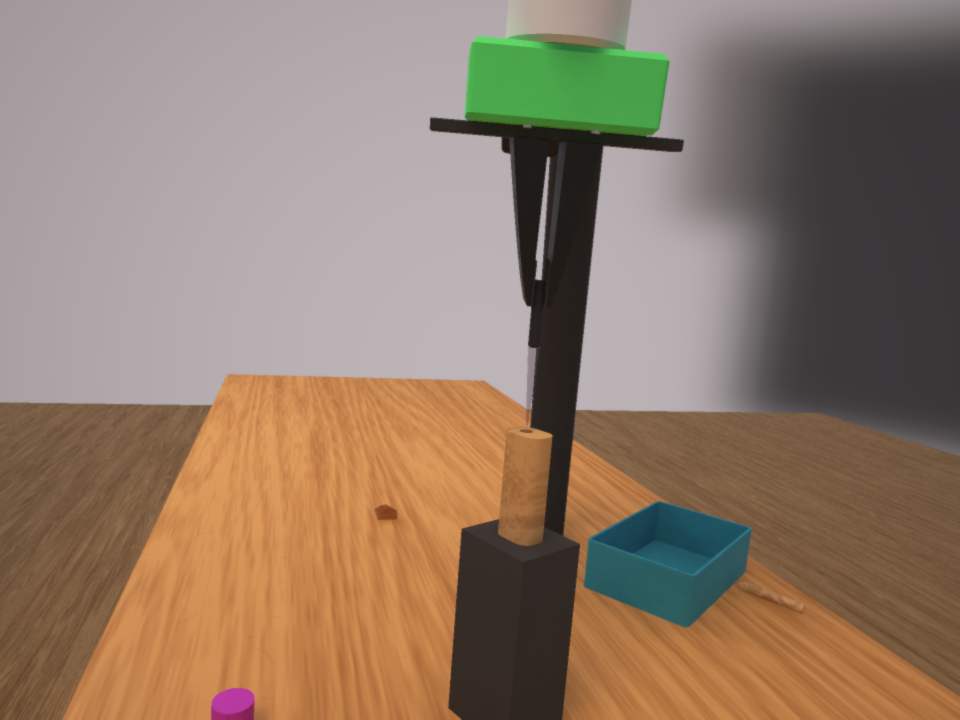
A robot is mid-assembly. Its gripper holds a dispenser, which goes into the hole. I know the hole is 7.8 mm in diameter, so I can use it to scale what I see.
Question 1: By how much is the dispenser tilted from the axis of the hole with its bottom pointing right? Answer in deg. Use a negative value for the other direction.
0
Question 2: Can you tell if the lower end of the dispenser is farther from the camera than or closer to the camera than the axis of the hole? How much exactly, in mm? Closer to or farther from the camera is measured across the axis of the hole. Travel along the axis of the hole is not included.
Unclear from this view: probably between 6.0 mm closer and 4.0 mm farther. A closer look or another angle would help.
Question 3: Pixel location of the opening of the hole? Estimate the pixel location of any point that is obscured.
[526, 431]
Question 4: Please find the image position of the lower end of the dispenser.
[526, 424]
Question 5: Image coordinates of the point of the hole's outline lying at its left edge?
[519, 430]
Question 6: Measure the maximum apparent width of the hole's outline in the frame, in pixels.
14 px
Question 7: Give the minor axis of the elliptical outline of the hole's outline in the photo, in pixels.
3 px
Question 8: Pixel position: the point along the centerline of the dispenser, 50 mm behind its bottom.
[534, 337]
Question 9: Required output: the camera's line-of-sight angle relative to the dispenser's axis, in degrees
77°
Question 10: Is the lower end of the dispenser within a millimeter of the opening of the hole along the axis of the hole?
no
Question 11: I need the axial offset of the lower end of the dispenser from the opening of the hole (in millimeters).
3.8 mm
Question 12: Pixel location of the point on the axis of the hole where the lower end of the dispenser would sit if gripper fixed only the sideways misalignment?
[527, 424]
